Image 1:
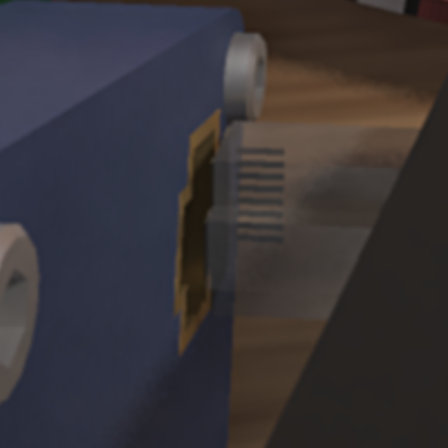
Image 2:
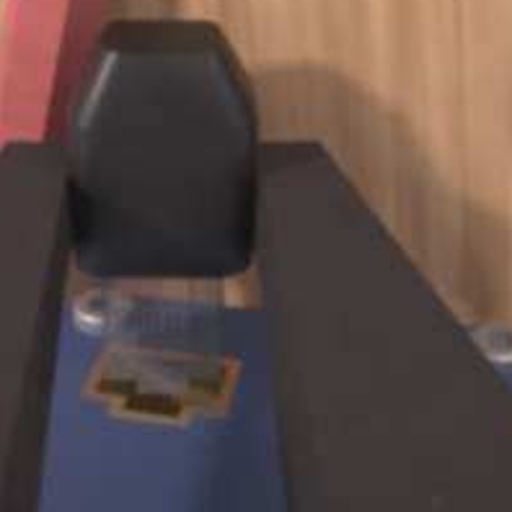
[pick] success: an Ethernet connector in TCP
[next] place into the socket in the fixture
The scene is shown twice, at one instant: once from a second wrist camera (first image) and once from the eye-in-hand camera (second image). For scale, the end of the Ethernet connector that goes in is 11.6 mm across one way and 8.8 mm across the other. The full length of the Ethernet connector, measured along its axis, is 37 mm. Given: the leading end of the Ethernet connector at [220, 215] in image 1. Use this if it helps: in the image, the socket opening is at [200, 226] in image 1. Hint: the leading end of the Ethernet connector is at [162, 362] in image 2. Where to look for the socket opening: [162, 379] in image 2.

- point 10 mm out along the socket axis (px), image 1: [341, 231]
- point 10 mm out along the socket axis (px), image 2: [162, 302]
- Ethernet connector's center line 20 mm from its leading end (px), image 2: [162, 198]
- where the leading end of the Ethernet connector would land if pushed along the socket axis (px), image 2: [162, 370]
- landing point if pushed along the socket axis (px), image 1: [205, 215]
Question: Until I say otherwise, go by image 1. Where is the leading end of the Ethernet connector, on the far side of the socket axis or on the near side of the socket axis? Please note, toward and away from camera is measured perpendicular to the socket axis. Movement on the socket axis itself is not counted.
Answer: far side
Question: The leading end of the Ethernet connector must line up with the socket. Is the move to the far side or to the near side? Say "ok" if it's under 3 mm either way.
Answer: ok
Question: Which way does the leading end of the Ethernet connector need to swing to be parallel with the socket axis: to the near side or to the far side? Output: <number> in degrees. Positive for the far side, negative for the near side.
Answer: 0
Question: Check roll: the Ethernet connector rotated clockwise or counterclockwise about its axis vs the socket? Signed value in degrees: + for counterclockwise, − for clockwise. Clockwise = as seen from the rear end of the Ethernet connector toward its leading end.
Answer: 13
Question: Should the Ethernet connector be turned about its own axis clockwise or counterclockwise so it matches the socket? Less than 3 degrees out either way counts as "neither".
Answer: clockwise
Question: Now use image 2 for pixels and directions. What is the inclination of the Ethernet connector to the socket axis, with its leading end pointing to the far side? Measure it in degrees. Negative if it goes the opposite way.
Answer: 0
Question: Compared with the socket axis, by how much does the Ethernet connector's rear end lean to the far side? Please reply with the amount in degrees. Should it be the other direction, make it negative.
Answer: 0
